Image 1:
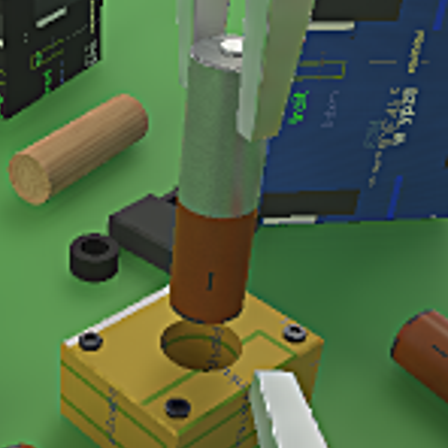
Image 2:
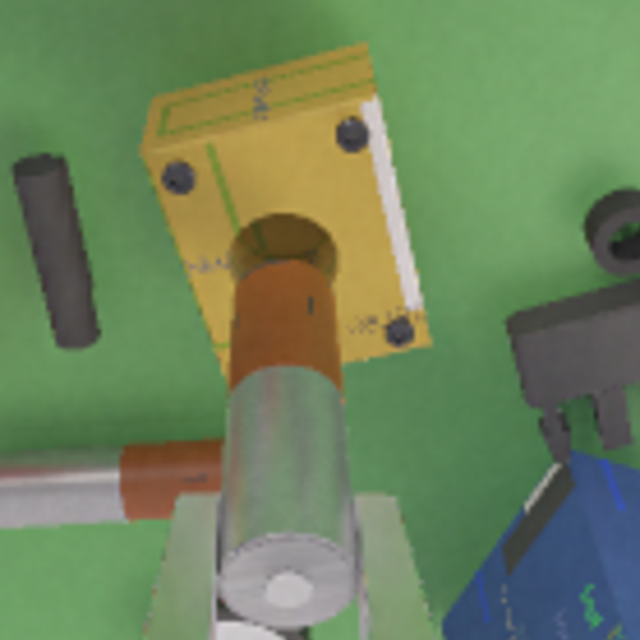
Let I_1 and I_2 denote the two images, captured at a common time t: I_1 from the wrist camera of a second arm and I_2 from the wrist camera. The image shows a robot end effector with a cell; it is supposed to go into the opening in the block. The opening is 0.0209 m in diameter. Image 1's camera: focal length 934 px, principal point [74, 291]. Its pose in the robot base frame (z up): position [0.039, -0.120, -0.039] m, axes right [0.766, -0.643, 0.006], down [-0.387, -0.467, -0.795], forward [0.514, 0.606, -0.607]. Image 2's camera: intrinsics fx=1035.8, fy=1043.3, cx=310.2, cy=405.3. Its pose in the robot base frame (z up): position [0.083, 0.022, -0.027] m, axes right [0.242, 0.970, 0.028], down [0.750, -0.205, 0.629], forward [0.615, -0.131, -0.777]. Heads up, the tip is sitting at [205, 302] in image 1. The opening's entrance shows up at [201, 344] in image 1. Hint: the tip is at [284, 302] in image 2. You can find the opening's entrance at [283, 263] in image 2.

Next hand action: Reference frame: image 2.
It's lined up and straight, so slide it straight in.

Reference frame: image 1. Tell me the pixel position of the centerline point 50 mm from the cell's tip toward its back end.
[227, 118]

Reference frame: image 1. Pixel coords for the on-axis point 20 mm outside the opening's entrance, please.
[208, 281]

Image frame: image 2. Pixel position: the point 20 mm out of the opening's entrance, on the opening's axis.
[284, 324]

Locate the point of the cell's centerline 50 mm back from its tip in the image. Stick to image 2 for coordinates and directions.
[287, 502]

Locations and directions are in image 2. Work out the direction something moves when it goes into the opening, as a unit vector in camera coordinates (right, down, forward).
[-0.03, -0.63, 0.78]

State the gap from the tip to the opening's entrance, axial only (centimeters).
1.34 cm

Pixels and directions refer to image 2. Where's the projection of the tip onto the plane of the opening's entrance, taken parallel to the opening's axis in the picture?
[283, 263]

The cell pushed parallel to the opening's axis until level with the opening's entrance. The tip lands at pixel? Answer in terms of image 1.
[201, 344]
